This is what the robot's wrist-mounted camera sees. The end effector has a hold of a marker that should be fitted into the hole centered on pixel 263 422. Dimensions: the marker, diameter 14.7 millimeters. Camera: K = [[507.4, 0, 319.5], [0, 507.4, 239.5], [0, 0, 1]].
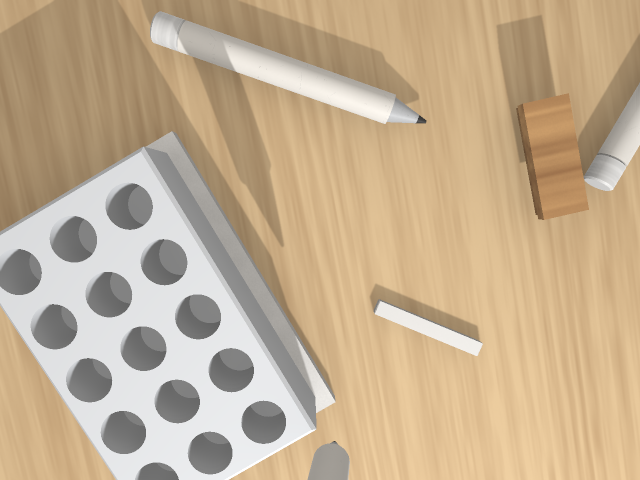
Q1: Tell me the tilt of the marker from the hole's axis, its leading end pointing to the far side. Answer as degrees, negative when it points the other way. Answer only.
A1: 5
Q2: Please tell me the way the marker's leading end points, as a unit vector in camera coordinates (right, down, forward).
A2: [0.10, -0.01, 0.99]
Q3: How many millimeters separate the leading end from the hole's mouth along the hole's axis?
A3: 4 mm
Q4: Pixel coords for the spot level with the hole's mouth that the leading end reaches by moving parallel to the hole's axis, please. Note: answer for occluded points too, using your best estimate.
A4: (334, 438)
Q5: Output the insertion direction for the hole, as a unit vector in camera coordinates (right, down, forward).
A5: [-0.02, -0.09, 1.00]
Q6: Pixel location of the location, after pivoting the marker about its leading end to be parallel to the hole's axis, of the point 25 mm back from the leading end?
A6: (338, 474)
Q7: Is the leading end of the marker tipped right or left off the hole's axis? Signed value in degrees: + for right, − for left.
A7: 7
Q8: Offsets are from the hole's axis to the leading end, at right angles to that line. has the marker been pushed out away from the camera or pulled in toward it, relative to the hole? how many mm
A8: pushed out away from the camera, 7 mm
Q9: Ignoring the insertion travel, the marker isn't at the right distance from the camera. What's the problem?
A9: It's too far from the camera.
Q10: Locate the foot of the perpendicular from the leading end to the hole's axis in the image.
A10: (263, 426)
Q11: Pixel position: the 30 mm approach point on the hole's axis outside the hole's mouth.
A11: (256, 458)
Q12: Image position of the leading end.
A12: (334, 442)
